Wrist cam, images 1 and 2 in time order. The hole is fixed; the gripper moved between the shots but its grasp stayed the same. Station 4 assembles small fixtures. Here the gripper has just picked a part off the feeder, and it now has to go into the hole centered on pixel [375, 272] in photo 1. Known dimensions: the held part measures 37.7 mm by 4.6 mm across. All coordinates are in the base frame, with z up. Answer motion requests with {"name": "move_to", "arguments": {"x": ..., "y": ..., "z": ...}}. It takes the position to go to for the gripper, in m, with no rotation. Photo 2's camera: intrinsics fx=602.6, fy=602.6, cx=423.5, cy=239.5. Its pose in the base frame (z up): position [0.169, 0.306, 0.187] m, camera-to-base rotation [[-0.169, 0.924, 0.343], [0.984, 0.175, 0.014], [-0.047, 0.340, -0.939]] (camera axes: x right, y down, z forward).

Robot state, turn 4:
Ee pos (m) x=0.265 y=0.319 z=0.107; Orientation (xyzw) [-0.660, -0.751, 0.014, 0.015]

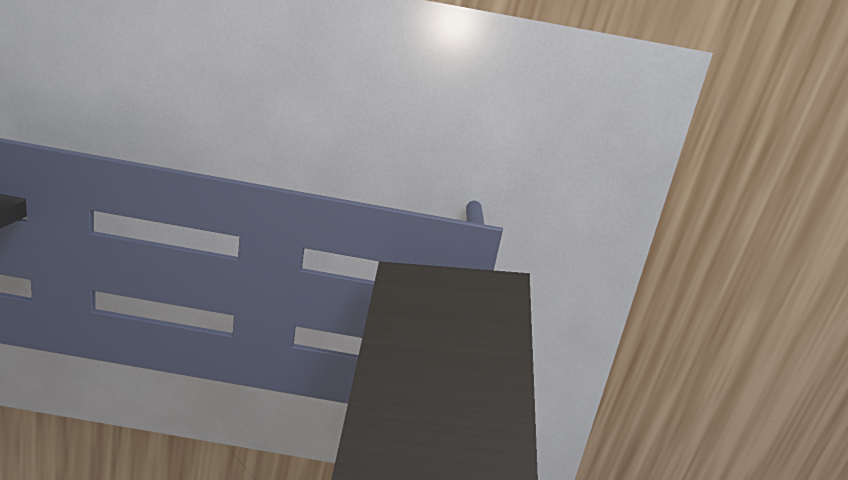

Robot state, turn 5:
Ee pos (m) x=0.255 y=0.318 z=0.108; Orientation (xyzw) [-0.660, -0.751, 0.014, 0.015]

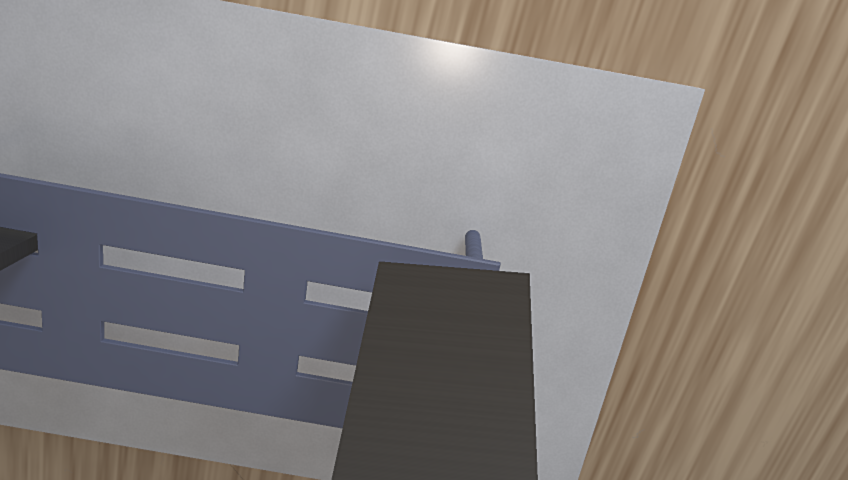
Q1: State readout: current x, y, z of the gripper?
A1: x=0.255 y=0.318 z=0.108
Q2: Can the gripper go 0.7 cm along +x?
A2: {"name": "move_to", "arguments": {"x": 0.262, "y": 0.318, "z": 0.108}}
